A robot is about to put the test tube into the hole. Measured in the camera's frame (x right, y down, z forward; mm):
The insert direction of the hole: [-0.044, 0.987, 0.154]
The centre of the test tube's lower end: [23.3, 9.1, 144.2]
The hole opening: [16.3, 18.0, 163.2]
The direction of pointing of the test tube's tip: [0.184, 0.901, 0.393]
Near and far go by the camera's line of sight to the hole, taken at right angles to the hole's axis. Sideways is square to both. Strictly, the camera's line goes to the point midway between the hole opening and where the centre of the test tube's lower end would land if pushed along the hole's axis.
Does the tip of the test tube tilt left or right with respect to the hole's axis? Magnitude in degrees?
11° right
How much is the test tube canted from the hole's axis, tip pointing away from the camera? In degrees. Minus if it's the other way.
17
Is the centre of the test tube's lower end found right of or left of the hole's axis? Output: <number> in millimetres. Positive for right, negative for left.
8.9
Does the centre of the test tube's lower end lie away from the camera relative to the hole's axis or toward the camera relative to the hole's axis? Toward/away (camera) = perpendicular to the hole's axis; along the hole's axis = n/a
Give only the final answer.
Toward
